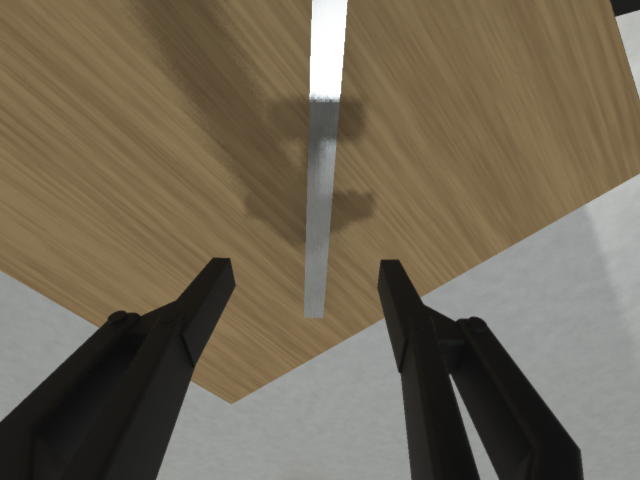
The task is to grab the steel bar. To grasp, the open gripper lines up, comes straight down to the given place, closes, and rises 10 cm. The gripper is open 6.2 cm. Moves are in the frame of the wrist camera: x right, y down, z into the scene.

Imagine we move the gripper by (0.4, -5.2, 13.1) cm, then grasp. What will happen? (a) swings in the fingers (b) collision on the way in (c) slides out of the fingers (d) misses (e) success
e

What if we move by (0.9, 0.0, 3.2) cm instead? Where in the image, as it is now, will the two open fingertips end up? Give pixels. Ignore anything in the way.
(268, 265) and (381, 266)

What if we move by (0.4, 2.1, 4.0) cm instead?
(262, 300) and (370, 302)
